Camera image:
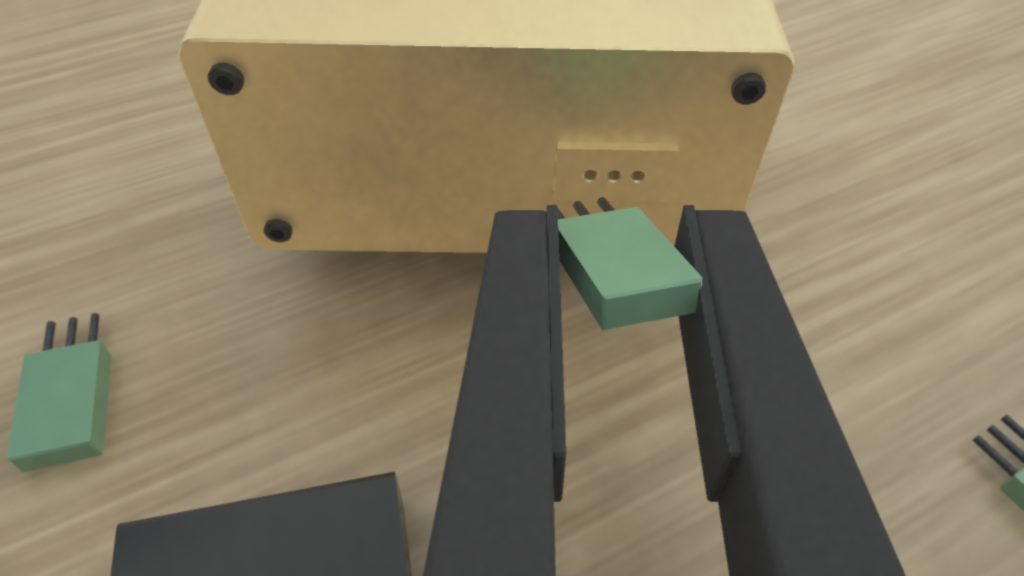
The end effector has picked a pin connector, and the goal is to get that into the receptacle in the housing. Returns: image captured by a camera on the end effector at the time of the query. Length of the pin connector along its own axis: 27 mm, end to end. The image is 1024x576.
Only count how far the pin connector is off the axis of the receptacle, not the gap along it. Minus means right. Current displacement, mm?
5.5 mm
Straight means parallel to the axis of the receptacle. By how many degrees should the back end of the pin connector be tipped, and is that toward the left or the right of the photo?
17°, toward the left.
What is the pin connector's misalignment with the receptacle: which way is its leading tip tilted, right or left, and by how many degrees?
Left, 17 degrees
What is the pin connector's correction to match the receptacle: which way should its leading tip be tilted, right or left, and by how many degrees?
Right, 17 degrees
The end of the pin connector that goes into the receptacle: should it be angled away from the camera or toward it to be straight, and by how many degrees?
Toward the camera, 18°
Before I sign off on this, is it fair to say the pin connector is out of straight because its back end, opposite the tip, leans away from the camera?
No
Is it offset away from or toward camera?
Toward
